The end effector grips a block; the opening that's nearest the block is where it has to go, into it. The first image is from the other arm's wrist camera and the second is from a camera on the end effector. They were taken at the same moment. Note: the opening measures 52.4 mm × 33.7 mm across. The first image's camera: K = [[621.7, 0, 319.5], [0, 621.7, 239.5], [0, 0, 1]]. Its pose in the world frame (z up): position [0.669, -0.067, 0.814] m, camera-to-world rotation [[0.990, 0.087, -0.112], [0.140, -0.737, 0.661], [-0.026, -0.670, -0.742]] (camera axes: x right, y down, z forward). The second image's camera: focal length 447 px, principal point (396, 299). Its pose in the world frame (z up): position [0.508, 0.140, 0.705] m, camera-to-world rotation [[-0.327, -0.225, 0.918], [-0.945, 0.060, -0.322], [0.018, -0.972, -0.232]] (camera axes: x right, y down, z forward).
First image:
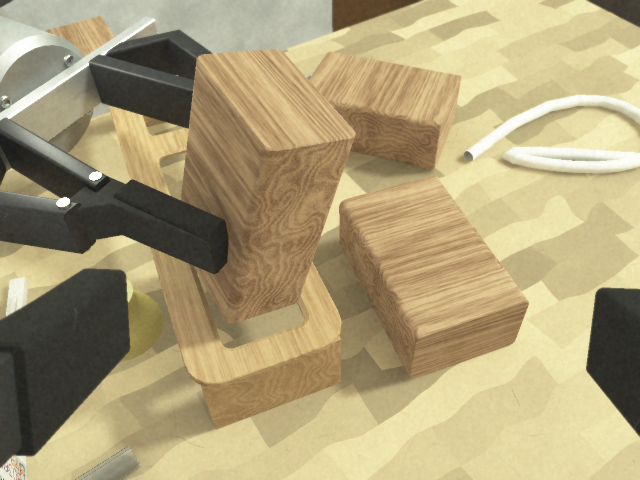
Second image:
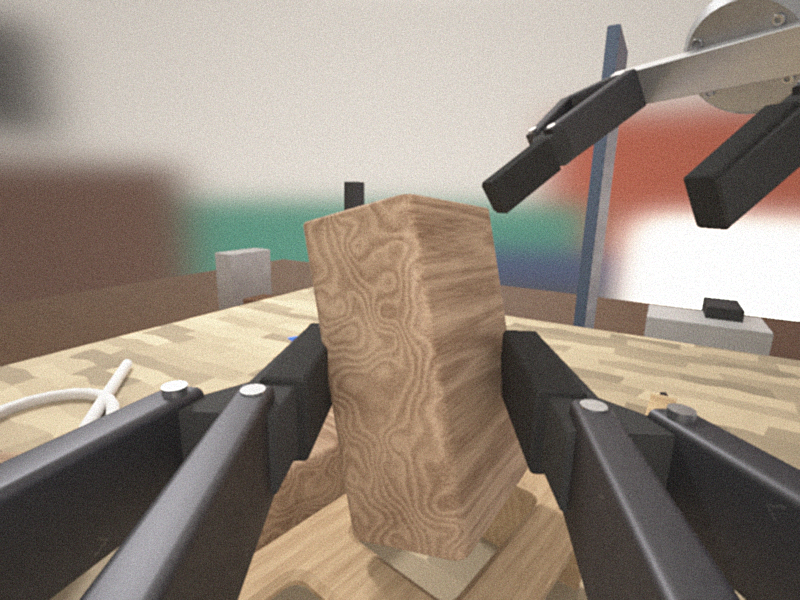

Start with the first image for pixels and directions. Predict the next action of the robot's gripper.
Tilt the block's rear end 16° left, pivoting on its lower end. Turn it 9° clockwise, as seen from its rear end. Move the block 2 mm right and 4 mm toward the camera. Then slide it straight in.
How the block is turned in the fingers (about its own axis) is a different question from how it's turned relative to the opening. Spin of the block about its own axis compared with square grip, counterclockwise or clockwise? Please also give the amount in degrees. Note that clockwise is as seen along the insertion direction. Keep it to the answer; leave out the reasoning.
Clockwise, 29°
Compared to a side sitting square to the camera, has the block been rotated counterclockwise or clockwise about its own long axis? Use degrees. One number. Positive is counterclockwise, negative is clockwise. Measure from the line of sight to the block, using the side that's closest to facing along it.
35
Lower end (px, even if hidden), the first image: (236, 266)
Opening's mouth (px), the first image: (245, 285)
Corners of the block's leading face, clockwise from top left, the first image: (175, 232), (244, 216), (300, 301), (228, 325)
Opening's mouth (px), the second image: (452, 511)
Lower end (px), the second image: (448, 498)
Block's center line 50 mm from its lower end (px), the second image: (421, 327)
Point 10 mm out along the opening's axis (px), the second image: (453, 482)
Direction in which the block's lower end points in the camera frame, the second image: [0.15, 0.99, 0.02]
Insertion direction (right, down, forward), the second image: [-0.02, 0.97, 0.23]
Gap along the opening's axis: 8 mm
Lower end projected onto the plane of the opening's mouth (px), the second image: (447, 521)
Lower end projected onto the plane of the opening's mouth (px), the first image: (239, 278)
